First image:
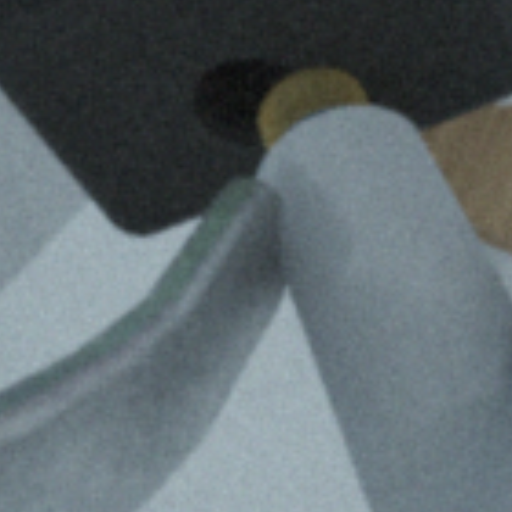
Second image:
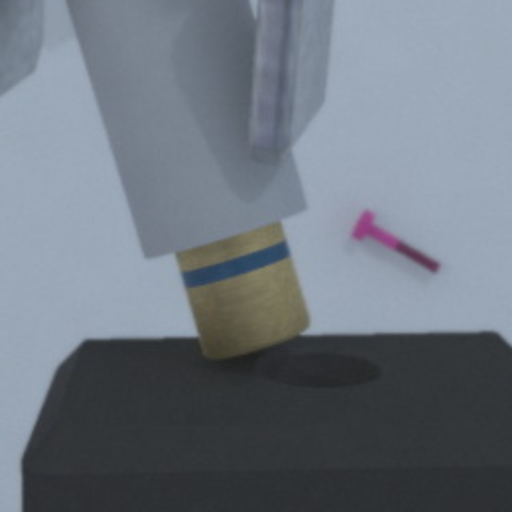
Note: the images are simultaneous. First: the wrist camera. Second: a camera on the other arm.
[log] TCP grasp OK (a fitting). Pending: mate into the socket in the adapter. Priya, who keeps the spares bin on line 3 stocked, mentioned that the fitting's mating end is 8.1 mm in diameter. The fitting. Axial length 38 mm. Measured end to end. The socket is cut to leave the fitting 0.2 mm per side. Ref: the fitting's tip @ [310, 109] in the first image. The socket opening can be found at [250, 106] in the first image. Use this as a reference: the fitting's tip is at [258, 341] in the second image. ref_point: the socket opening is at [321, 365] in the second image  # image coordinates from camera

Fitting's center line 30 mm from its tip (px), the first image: [439, 385]
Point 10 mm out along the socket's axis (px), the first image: [240, 191]
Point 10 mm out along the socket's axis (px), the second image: [318, 224]
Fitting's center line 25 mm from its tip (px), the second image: [161, 12]
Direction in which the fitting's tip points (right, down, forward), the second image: [0.29, 0.94, -0.16]
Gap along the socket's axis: 1.4 mm
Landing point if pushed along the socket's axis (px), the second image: [259, 360]
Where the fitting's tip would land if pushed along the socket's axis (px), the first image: [311, 98]
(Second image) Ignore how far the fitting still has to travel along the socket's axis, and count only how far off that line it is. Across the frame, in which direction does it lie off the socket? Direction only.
left
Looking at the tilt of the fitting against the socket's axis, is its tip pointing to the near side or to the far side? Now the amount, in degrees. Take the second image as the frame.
Near side, 8 degrees
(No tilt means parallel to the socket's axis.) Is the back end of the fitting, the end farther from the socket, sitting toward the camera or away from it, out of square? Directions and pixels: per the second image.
Away from it
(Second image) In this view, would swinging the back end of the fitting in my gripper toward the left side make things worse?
Yes
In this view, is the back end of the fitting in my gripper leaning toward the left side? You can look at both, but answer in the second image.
Yes
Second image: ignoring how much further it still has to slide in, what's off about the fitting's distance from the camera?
it's too far
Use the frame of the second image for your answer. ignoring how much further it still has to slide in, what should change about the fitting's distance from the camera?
make it closer
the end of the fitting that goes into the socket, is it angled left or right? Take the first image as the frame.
left
